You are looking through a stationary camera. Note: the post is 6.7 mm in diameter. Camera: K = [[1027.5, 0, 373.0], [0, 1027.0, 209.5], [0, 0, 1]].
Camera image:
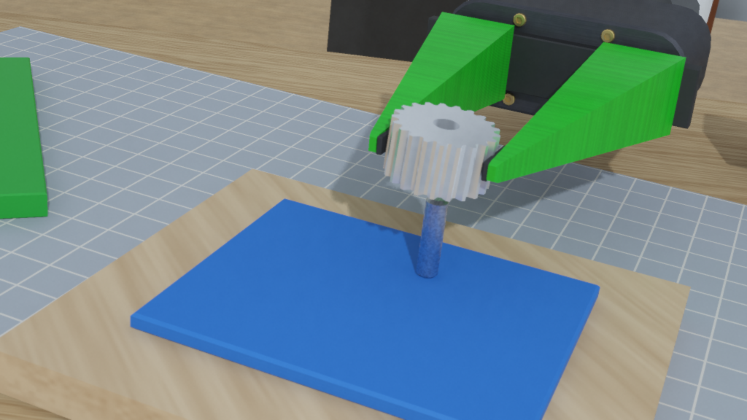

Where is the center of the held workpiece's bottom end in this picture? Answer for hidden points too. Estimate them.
(436, 175)
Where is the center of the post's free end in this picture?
(437, 197)
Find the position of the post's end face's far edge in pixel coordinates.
(438, 194)
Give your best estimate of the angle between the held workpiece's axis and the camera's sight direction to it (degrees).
65
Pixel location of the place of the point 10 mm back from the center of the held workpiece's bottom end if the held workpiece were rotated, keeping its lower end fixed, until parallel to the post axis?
(440, 143)
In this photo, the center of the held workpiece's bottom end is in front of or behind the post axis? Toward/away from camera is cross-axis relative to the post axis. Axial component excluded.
in front
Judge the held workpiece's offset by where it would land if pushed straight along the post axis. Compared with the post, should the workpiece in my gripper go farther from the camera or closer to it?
It should go farther from the camera.
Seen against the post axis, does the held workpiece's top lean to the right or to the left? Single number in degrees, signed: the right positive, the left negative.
3
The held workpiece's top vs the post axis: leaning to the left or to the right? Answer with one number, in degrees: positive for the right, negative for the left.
3
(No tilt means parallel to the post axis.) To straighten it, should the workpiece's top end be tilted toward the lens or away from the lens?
Away from the lens, 2 degrees.
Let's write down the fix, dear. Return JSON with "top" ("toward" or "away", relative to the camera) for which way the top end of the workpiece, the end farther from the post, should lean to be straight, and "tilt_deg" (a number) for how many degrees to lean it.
{"top": "away", "tilt_deg": 2}
